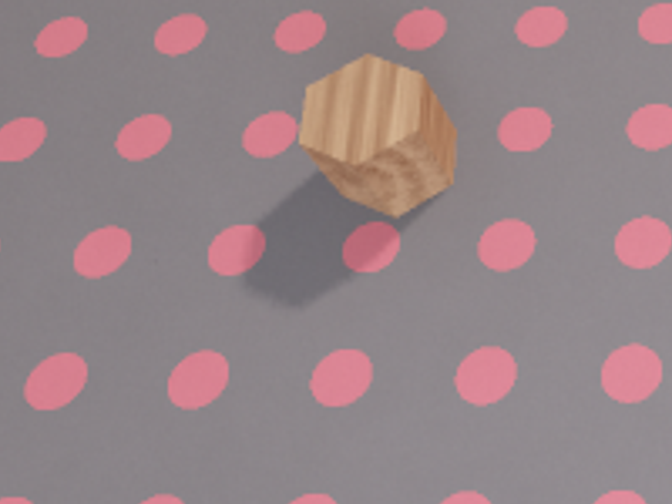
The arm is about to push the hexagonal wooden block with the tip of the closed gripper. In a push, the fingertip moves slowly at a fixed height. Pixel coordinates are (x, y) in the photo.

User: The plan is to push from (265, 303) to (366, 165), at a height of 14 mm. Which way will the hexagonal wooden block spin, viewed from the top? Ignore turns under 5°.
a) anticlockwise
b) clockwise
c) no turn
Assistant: c
